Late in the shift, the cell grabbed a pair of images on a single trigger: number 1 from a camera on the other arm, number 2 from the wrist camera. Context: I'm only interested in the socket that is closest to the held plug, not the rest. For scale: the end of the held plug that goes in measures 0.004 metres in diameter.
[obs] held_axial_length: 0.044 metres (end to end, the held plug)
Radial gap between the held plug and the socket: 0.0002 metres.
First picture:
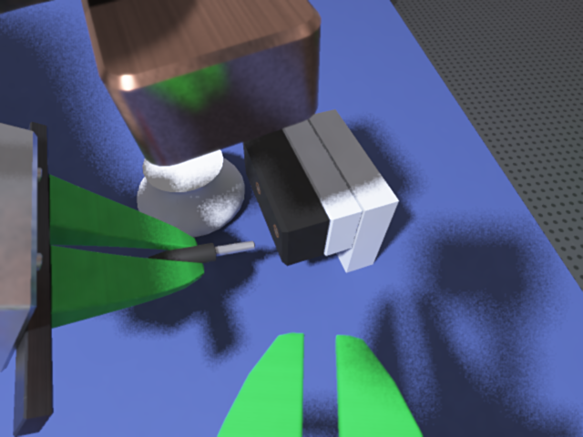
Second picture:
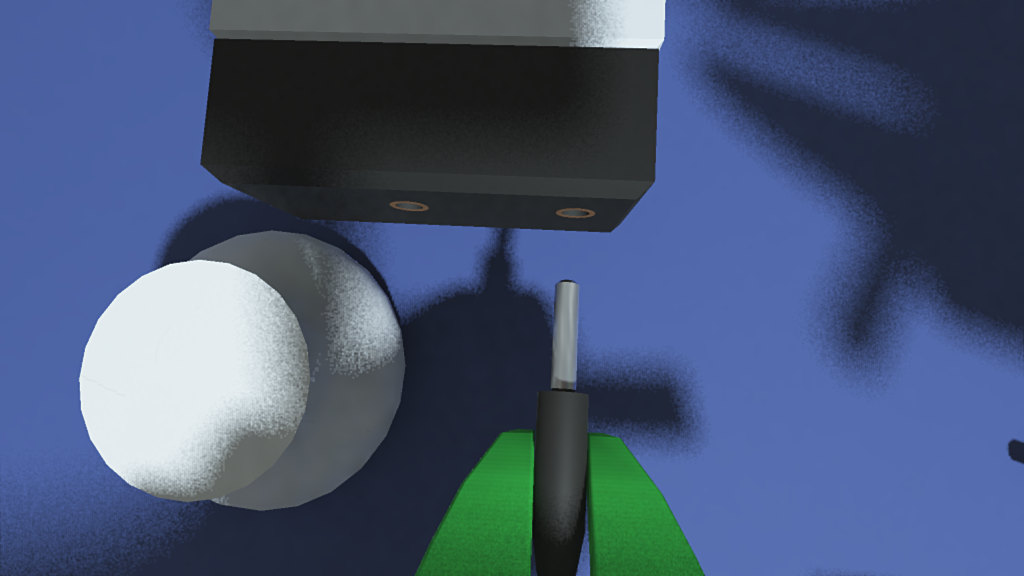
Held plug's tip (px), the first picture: (254,244)
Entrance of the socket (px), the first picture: (276,231)
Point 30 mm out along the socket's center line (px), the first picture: (207,250)
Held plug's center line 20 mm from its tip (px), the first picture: (209,252)
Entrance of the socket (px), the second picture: (575,213)
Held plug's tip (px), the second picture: (567,282)
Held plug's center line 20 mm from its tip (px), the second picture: (562,406)
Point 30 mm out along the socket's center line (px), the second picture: (566,411)
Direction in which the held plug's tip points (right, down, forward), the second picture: [0.07, -0.96, 0.28]
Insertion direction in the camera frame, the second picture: [0.05, -0.99, 0.09]
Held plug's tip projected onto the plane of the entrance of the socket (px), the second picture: (570,221)
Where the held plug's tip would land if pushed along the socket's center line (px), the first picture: (275,238)
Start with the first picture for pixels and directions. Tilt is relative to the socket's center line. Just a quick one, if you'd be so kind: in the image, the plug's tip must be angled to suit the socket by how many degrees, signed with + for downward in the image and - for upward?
-6.2°
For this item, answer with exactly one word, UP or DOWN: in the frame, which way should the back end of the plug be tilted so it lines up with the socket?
DOWN
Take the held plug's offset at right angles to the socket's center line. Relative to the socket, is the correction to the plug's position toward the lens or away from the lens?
Toward the lens
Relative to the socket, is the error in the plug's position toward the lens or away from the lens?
Away from the lens
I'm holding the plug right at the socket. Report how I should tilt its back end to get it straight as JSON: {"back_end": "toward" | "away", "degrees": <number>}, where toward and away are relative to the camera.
{"back_end": "away", "degrees": 9.4}
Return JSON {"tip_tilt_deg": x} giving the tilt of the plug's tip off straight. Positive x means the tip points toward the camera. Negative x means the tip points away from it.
{"tip_tilt_deg": -9.4}
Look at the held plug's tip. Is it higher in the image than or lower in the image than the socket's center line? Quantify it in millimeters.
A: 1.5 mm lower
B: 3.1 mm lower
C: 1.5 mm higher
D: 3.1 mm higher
B
